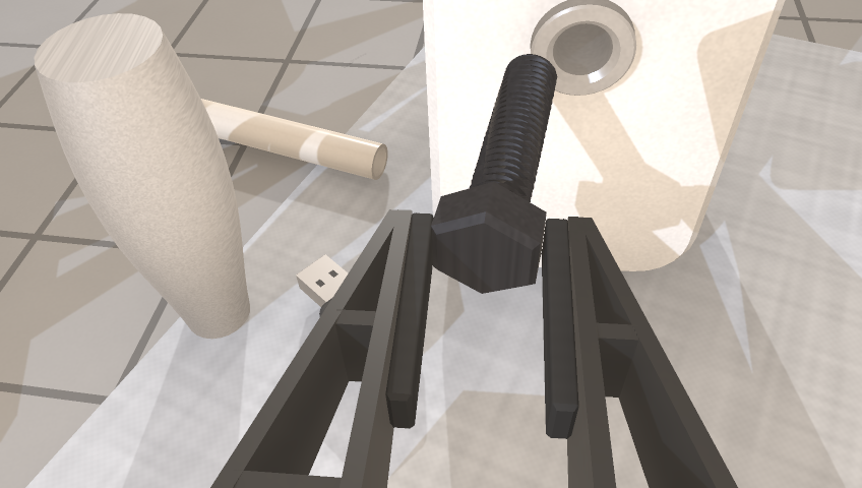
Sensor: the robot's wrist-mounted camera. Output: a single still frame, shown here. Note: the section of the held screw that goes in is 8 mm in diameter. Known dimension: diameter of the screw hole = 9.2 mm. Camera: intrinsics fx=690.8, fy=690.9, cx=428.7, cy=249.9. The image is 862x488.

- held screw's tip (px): (530, 75)
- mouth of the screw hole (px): (583, 54)
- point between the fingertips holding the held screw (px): (488, 232)
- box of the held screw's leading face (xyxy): [505, 53, 556, 97]
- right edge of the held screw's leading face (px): (556, 75)
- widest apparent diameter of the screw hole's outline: 61 px
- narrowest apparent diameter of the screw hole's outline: 50 px
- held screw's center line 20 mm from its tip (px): (508, 163)
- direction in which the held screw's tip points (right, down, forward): [0.24, -0.73, 0.63]
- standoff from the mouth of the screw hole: 7 mm
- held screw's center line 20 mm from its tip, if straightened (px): (532, 165)

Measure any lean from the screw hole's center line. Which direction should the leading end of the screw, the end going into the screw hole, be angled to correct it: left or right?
left

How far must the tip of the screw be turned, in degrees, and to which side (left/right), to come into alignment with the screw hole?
9 degrees, left

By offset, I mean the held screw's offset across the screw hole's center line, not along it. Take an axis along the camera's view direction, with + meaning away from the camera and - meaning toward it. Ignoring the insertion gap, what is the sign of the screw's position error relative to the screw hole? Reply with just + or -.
-

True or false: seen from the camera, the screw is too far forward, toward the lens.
True
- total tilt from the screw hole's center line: 9 degrees
